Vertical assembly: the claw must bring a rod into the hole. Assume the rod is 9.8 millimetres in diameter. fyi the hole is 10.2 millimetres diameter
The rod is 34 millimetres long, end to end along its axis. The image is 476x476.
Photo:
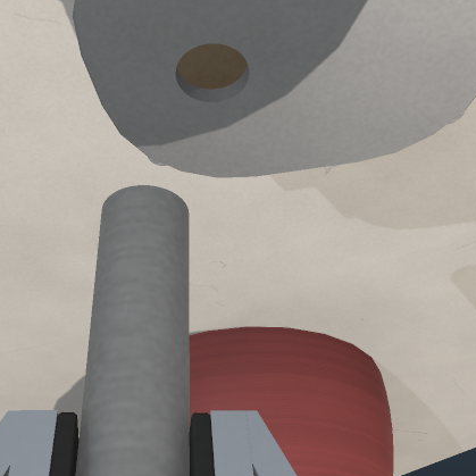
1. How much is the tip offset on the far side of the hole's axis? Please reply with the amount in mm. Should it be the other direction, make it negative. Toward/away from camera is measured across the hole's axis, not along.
-1.5
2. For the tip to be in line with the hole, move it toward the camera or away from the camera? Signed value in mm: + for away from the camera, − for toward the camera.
1.5
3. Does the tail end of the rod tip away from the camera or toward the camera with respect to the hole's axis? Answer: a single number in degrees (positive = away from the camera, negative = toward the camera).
0.0
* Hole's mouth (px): [212, 74]
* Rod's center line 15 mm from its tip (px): [140, 330]
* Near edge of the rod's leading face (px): [143, 185]
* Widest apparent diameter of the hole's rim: 74 px
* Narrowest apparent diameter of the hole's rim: 58 px
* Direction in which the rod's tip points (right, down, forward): [-0.02, -0.79, 0.61]
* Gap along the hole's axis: 26.4 mm
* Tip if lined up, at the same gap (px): [217, 222]
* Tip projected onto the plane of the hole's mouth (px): [152, 64]
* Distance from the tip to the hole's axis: 8.4 mm
